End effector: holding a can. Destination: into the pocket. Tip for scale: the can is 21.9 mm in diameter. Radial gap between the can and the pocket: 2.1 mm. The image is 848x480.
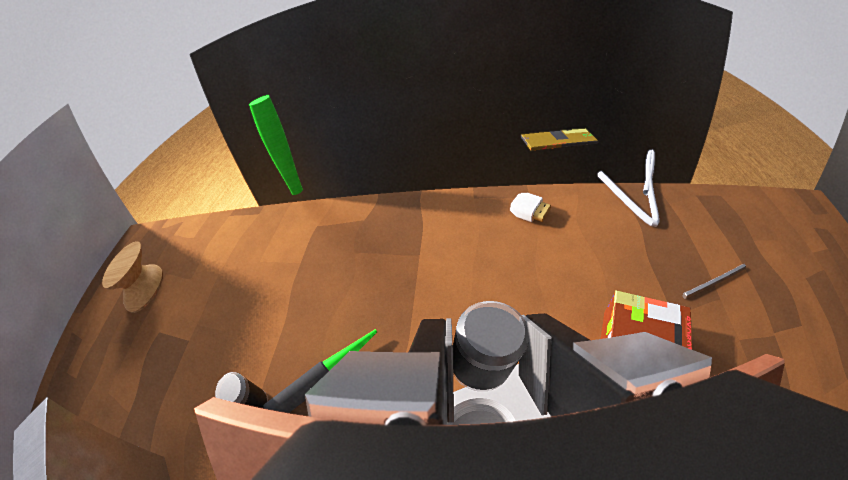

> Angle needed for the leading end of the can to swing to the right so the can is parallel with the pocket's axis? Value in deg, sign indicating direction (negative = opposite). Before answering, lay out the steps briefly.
Leading end at (480, 364)
20 mm back along its center line: (490, 339)
If it were straight, that would be at (479, 340)
The difference has a component of 11.0 px to the right
At about 3.29 px/mm, that's 11.0 / 3.29 = 3.3 mm
Its top leans asin(3.3 / 20) = 9° that way, so its leading end points to the left
=> 9
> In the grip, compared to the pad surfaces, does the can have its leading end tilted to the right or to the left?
Left
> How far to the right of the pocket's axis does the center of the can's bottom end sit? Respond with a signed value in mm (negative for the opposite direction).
2.0
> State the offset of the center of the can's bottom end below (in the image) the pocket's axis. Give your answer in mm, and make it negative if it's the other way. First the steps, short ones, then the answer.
Leading end at (480, 364), pocket at (478, 433)
Gap along the axis ≈ 19.2 mm
Pushed straight in, it lands at (480, 382)
Its miss has a component of 51.7 px toward the top of the picture
Scale that way ≈ 2.35 px/mm
Offset = 51.7 / 2.35 = 22.0 mm
=> -22.0
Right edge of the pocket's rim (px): (512, 430)
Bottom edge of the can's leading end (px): (481, 387)
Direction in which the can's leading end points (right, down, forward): [-0.04, 0.71, 0.70]
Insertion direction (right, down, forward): [0.12, 0.71, 0.70]
